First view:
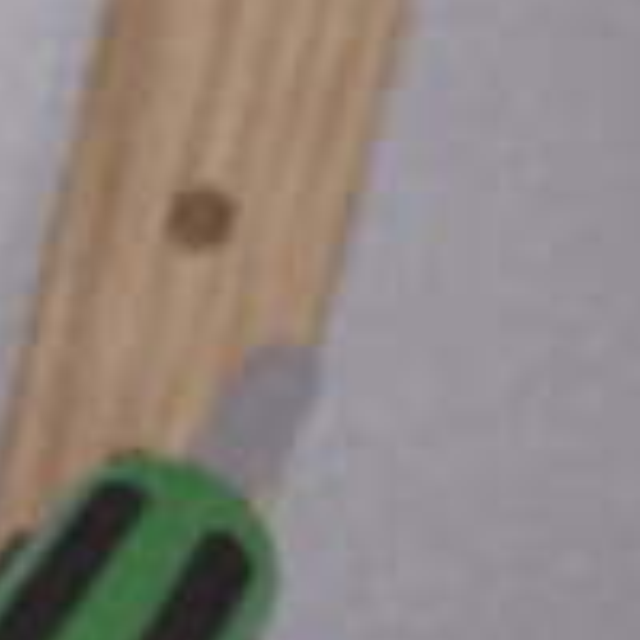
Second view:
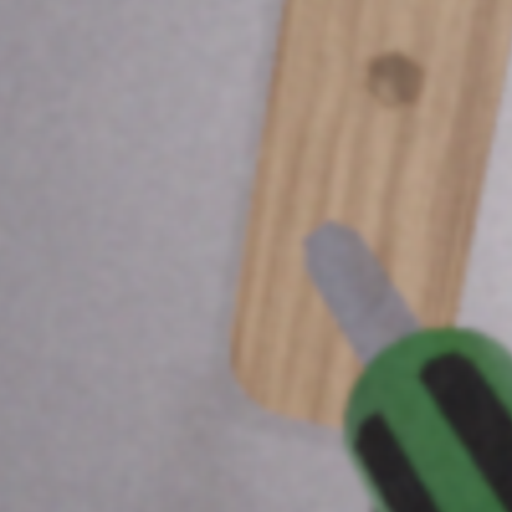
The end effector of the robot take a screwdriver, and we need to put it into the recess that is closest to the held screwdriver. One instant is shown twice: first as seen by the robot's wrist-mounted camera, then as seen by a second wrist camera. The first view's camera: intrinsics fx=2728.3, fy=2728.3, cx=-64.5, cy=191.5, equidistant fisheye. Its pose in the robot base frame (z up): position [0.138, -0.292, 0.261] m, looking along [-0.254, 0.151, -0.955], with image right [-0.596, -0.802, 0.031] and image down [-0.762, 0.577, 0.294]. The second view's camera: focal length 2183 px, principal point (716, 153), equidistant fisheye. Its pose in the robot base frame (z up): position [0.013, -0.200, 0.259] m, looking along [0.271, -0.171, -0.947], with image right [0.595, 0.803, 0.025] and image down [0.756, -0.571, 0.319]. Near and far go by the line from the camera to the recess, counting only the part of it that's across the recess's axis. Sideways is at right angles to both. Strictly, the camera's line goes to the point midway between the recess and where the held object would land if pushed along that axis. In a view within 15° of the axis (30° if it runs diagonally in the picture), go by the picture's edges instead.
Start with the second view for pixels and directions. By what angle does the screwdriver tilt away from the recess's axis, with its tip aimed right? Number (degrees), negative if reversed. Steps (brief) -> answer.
Tip at (330, 248)
50 mm back along its center line: (471, 468)
If it were straight, that would be at (243, 478)
The difference has a component of 209.7 px right
At about 12.72 px/mm, that's 209.7 / 12.72 = 16.5 mm
Its rear end leans asin(16.5 / 50) = 19° that way, so its tip points left
Answer: -19
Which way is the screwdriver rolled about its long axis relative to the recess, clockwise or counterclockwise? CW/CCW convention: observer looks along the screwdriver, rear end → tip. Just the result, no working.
Counterclockwise
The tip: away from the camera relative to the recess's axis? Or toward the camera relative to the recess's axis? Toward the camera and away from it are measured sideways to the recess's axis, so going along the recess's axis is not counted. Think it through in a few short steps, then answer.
The second view: tip at (330, 248), recess at (392, 82)
The first view: tip at (286, 372), recess at (203, 218)
Let g be the gap along the axis, d the offset away from the second view's camera, and s the offset to the right in the second view
s ≈ 0.5 mm
In the second view it looks 17.6 mm out along the axis: 0.31 g + 0.95 d = 17.6
In the first view it looks 14.0 mm out along the axis: 0.33 g - 0.65 d - 0.68 s = 14.0
Solving: g = 48.7 mm, d = 2.6 mm
Answer: Away
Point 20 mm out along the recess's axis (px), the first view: (230, 285)
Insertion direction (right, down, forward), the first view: [-0.03, -0.29, 0.96]
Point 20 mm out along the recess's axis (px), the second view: (371, 133)
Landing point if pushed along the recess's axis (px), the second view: (388, 102)
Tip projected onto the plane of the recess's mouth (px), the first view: (209, 193)
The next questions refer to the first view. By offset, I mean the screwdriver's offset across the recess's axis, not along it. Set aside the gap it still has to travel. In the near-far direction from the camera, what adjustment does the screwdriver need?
Move it farther from the camera.
